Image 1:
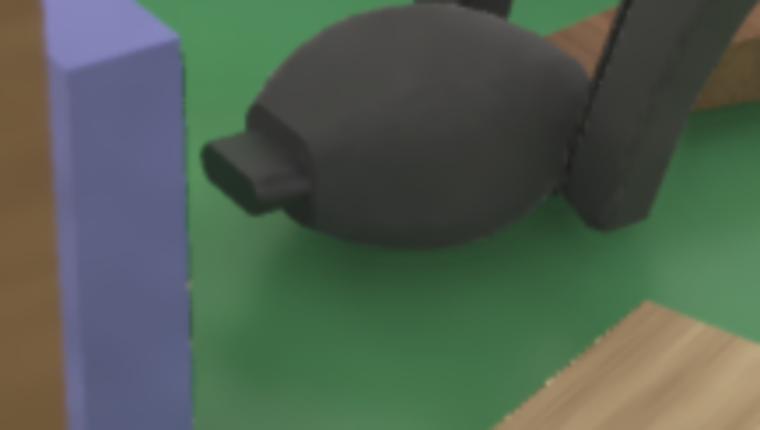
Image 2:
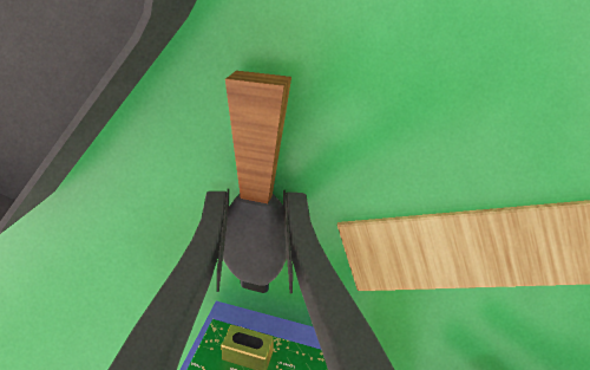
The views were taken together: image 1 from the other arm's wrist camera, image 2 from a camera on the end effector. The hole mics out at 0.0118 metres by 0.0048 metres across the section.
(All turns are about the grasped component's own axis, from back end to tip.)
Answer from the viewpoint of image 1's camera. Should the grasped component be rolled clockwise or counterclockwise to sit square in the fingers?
clockwise

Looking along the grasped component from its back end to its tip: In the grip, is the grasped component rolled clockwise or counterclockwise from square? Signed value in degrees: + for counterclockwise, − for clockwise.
-18

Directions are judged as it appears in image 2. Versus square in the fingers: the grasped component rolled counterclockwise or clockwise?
clockwise

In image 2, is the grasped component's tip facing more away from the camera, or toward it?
away
